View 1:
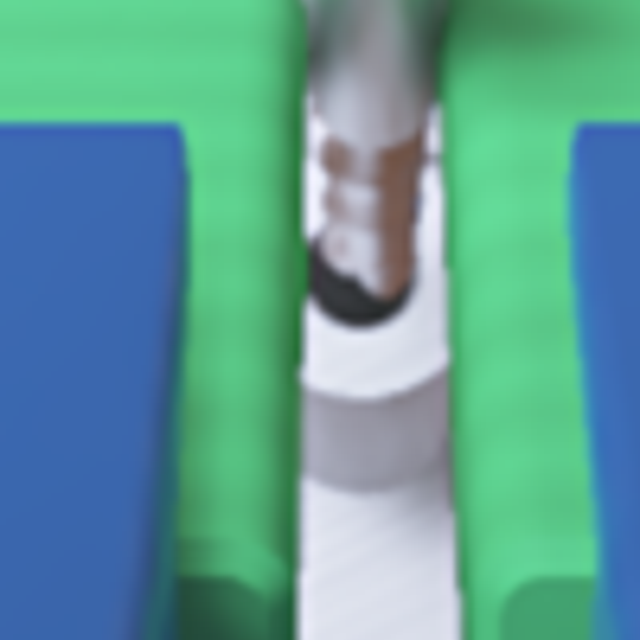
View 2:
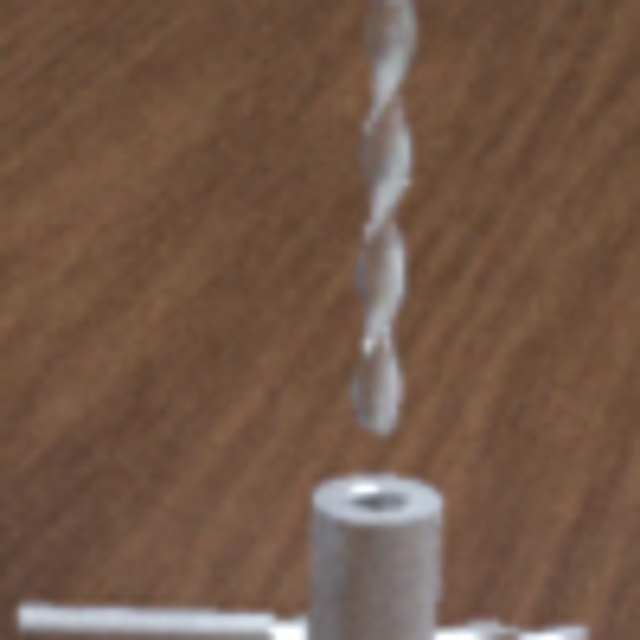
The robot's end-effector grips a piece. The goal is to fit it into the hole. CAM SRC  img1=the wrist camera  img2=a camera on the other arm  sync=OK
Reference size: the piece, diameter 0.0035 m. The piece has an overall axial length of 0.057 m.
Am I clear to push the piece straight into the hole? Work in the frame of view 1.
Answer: Yes. It's lined up and straight, so slide it straight in.
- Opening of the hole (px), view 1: (361, 270)
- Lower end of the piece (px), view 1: (371, 253)
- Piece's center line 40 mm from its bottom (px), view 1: (374, 21)
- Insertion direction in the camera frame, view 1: [0.00, 0.35, 0.94]
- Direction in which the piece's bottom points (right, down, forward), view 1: [0.00, 0.35, 0.94]
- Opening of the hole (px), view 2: (376, 499)
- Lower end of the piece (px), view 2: (374, 424)
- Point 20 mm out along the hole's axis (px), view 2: (386, 231)
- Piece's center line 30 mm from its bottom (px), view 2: (390, 12)
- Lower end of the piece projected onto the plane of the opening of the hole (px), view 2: (371, 498)
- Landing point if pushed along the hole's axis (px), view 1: (370, 275)

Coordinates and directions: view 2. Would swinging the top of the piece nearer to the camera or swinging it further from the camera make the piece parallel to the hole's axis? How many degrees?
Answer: 0°
